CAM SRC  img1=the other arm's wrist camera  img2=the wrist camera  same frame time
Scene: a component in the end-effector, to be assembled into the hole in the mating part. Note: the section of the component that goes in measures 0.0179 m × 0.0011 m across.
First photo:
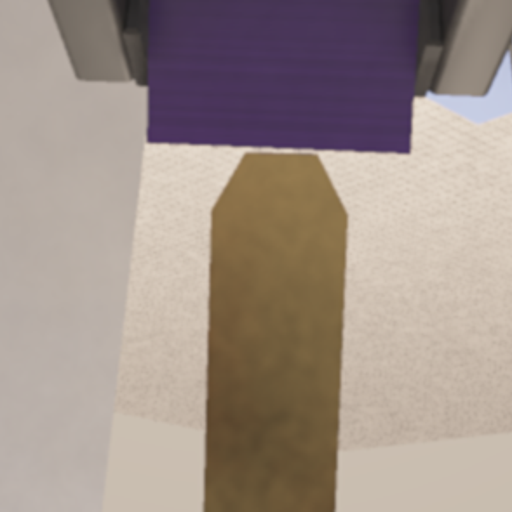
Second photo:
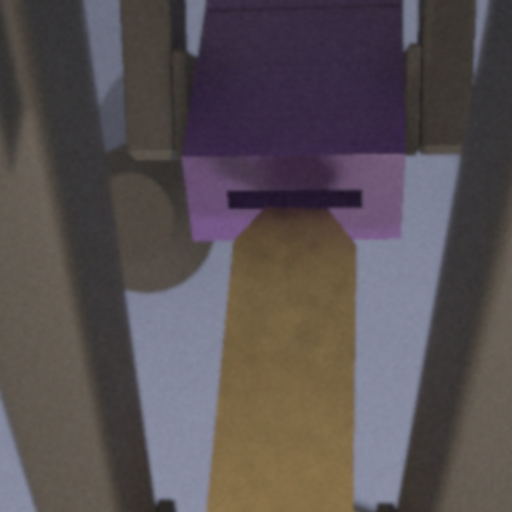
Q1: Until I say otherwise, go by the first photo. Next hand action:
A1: Turn the component 3 deg counterclockwise, as seen from its tail end. Then guide it straight in.
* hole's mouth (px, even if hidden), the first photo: (278,132)
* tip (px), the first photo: (281,153)
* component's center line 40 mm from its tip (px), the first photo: (271,441)
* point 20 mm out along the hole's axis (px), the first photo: (273,280)
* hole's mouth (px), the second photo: (294,199)
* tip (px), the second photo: (296,209)
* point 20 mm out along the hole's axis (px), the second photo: (288,293)
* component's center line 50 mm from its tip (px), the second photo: (281,476)
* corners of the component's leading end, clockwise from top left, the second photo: (265,206), (328,208), (328,211), (265,209)
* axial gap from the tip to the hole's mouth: 2.6 mm
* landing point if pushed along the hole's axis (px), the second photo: (297,197)
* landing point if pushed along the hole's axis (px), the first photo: (282,133)
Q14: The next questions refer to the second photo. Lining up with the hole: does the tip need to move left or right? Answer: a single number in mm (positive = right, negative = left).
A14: -0.4
